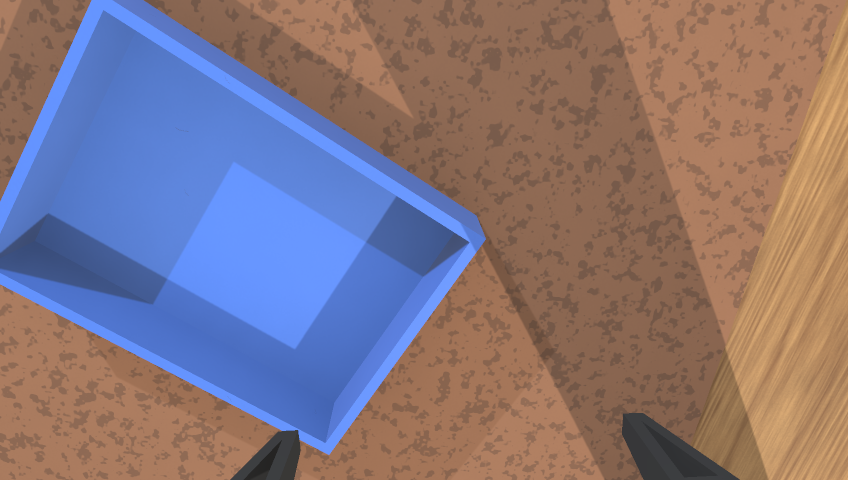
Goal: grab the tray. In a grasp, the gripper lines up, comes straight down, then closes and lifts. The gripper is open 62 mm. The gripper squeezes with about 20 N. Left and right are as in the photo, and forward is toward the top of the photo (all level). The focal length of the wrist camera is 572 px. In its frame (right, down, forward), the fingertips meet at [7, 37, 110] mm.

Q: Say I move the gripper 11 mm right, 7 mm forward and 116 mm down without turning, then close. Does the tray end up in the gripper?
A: Yes

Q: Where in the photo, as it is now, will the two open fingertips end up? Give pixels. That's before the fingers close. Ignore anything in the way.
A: [383, 227] and [546, 219]

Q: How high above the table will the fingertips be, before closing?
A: 8 mm

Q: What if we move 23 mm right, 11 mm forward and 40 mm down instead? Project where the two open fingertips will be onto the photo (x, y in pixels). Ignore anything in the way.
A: [416, 299] and [660, 287]

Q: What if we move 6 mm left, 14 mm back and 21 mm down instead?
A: [294, 433] and [560, 420]
